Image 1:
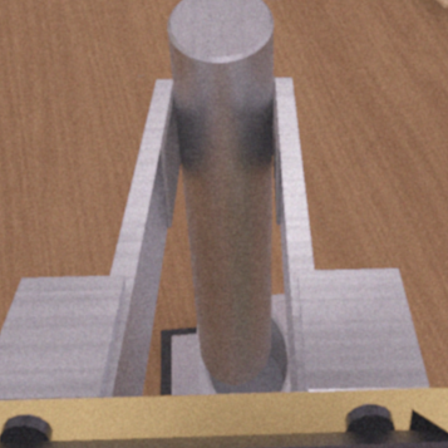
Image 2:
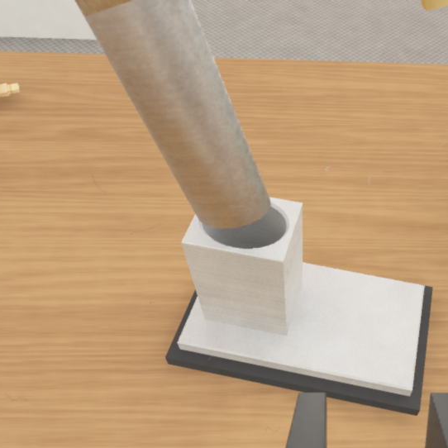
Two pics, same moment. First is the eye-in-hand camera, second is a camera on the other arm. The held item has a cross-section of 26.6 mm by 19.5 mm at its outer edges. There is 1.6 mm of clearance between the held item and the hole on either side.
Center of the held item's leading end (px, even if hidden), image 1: (235, 341)
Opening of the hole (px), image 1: (247, 356)
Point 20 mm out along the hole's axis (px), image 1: (245, 332)
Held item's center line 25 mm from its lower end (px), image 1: (232, 283)
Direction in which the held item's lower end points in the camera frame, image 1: [-0.01, 0.79, 0.62]
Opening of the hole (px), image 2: (244, 221)
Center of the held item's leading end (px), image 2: (233, 209)
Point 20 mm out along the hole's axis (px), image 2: (237, 177)
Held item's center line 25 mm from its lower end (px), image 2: (203, 145)
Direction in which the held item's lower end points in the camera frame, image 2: [0.21, 0.61, 0.76]
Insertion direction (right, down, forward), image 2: [-0.05, 0.57, 0.82]
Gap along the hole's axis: 8.4 mm
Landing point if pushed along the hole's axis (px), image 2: (236, 226)
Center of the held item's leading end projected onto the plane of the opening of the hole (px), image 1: (236, 351)
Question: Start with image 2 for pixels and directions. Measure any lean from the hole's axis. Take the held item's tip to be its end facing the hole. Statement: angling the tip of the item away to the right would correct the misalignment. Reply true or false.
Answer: false
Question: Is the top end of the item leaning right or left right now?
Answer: Left
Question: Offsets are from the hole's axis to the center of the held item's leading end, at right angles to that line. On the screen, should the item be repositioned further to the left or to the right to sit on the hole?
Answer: It should be repositioned further to the right.
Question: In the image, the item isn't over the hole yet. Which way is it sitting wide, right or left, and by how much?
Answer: Left, 2.8 mm
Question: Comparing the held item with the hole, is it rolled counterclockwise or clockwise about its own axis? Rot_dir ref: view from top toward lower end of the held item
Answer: Clockwise
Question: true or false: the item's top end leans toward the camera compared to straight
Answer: false
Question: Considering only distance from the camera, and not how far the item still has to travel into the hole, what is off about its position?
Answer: It is too close to the camera
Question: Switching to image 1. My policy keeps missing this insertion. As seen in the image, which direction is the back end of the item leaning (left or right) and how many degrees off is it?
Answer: Right, 2 degrees
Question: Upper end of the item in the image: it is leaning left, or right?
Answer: right
